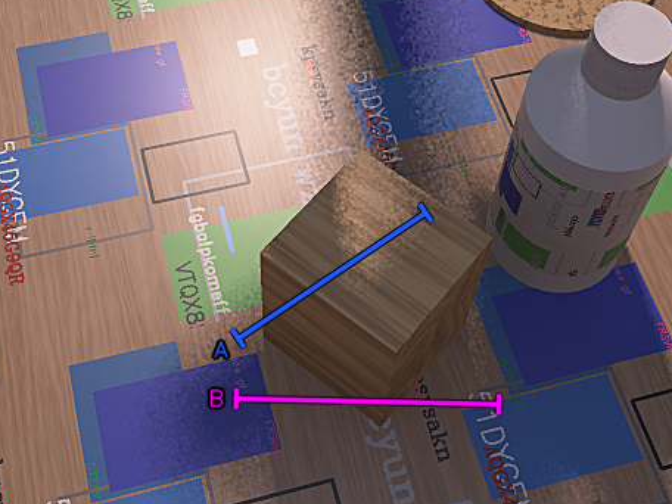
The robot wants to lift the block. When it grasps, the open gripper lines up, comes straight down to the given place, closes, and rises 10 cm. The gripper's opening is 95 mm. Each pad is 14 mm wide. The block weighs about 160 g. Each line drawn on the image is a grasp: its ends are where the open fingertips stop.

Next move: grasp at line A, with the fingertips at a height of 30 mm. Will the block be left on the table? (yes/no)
no
